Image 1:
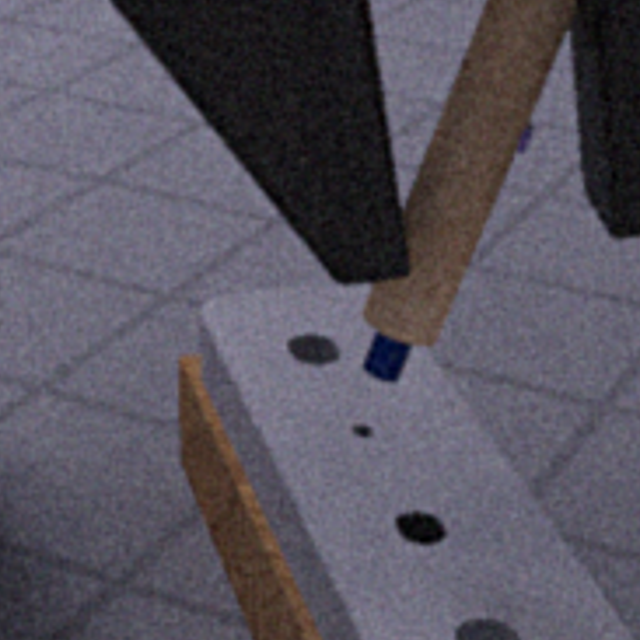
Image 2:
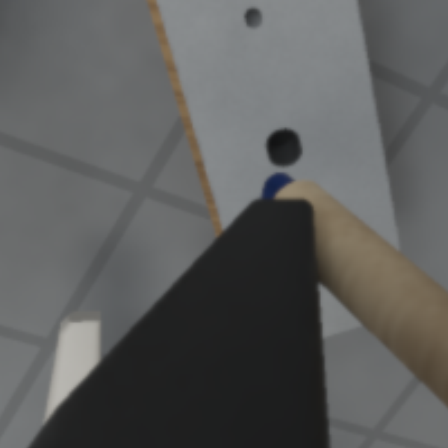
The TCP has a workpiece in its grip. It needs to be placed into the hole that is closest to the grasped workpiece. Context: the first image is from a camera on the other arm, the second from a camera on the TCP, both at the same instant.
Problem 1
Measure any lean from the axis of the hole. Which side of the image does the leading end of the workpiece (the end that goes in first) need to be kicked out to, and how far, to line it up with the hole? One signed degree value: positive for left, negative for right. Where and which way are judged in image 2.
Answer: -19°
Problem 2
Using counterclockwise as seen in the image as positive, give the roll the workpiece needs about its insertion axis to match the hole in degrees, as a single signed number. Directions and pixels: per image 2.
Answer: 25
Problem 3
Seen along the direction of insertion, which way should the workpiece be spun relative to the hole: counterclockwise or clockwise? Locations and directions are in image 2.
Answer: It should be spun counterclockwise.
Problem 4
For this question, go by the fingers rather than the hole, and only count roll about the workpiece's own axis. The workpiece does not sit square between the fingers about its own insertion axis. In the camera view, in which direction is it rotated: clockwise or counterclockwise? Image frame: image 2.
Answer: Clockwise
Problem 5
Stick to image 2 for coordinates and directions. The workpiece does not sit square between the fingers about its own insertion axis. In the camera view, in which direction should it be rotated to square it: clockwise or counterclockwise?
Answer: Counterclockwise
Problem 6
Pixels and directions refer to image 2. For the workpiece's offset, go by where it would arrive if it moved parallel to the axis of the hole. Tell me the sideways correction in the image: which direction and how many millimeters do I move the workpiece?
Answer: Right, 3 mm
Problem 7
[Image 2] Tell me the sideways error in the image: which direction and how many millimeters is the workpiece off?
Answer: Left, 3 mm
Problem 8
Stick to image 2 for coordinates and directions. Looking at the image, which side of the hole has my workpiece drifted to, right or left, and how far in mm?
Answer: Left, 3 mm
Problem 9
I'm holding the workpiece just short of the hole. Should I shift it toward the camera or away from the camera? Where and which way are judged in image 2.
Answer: I should shift it away from the camera.
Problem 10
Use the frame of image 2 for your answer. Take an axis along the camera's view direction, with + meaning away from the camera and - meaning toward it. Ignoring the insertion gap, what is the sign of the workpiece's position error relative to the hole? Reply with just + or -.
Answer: -
